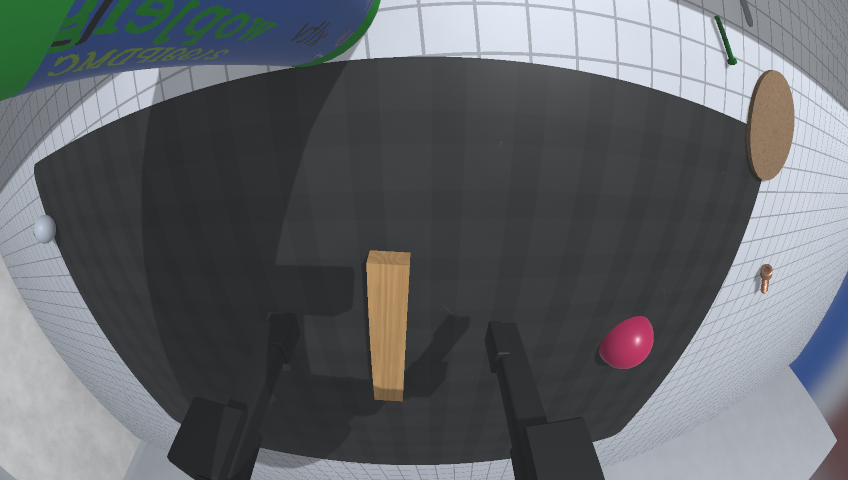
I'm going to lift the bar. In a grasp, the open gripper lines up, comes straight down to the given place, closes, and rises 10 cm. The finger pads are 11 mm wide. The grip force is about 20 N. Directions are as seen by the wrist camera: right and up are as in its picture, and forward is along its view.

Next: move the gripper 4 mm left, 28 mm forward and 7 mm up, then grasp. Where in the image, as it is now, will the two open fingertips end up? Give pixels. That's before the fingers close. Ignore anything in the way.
(309, 298) and (469, 304)

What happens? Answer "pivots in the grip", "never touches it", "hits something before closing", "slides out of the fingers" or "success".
success
